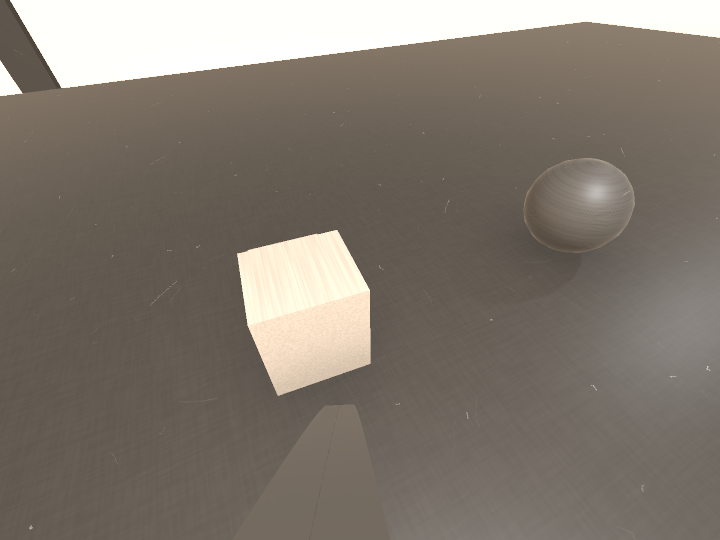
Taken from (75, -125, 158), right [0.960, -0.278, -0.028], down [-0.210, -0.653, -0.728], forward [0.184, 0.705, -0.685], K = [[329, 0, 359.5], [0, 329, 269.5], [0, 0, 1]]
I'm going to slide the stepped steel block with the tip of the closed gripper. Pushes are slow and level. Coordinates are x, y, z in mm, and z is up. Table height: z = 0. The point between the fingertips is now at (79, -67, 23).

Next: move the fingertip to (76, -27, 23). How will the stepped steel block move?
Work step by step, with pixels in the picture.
The push goes from (340, 415) to (315, 339).
In the picture, it goes mostly up.
The center of mass is at (303, 301).
The push's line passes through the center of mass.
Pushing up, through the center of mass, slides it with almost no turn.
Answer: It slides along with almost no turn.
